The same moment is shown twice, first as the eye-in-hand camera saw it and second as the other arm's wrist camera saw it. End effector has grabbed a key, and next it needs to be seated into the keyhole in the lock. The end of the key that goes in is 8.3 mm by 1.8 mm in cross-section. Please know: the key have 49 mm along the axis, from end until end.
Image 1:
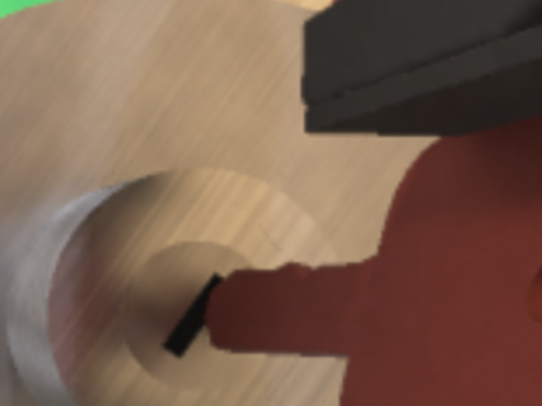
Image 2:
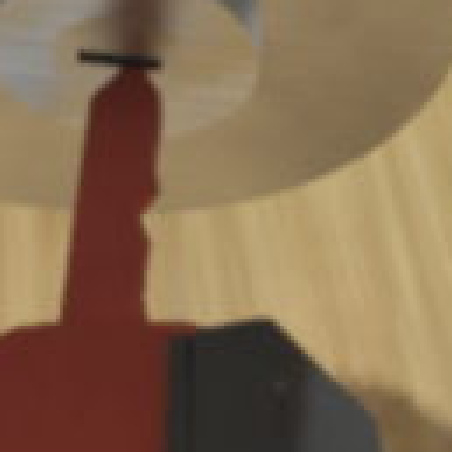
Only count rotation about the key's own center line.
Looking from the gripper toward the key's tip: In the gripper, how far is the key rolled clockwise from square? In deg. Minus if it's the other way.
13.2
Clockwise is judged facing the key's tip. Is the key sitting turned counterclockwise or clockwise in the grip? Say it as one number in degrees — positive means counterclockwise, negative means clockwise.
13.2
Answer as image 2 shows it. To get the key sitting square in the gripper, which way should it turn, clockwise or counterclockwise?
counterclockwise
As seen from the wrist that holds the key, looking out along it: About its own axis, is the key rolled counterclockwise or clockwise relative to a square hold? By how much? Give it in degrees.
clockwise, 13.2°
